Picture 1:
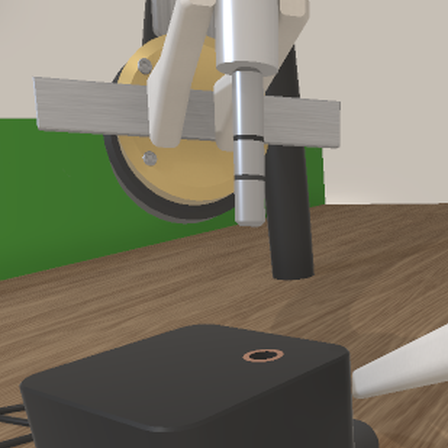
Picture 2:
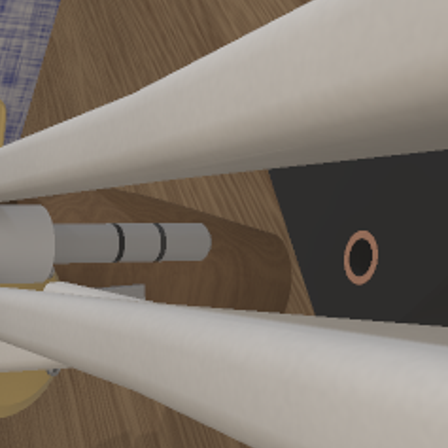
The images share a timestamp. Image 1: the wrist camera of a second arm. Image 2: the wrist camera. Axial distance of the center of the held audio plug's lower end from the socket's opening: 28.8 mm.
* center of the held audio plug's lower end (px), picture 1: (250, 226)
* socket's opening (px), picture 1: (263, 355)
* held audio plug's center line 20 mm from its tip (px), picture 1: (248, 123)
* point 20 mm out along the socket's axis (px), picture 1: (254, 267)
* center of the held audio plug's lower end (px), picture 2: (204, 241)
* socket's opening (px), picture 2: (360, 257)
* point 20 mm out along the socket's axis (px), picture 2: (253, 246)
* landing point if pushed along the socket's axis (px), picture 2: (360, 257)
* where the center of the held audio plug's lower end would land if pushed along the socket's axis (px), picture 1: (263, 355)
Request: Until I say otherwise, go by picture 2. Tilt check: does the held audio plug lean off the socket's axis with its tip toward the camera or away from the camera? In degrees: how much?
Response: 7.7 deg away
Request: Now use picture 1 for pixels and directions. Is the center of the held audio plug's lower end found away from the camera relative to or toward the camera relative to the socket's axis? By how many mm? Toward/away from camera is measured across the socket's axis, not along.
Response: 0.1 mm toward
